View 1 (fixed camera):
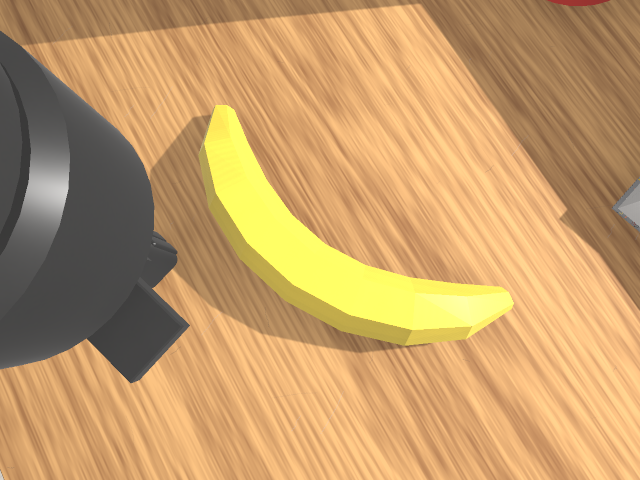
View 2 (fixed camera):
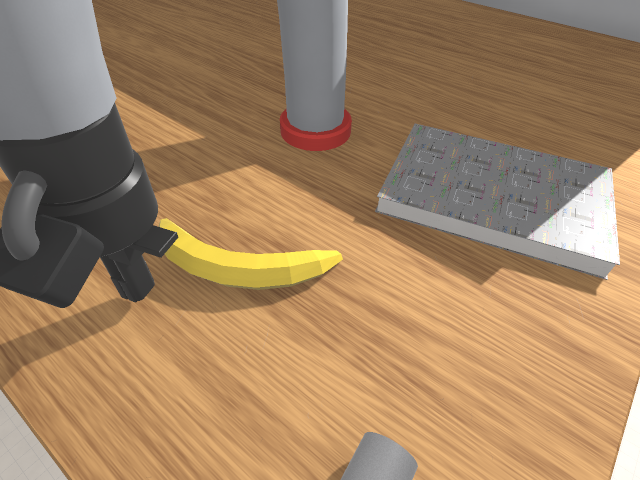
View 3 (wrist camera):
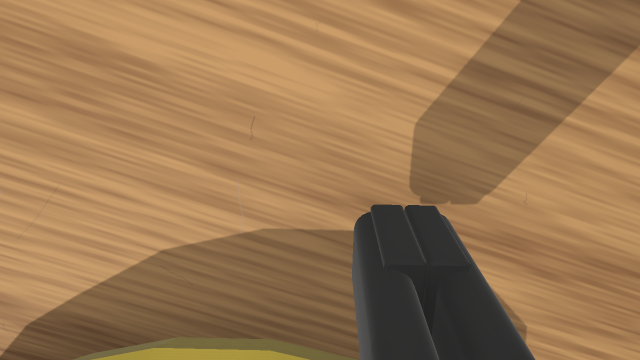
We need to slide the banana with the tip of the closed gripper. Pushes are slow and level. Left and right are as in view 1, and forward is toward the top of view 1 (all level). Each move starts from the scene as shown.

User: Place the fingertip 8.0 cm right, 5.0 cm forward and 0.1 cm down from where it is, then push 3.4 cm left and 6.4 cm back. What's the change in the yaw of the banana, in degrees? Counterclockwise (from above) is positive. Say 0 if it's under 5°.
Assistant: 38

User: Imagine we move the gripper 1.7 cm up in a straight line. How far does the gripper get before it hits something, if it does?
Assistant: All the way

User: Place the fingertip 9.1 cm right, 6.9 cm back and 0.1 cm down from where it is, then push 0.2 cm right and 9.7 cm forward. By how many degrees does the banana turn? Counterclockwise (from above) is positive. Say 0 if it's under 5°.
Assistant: 33
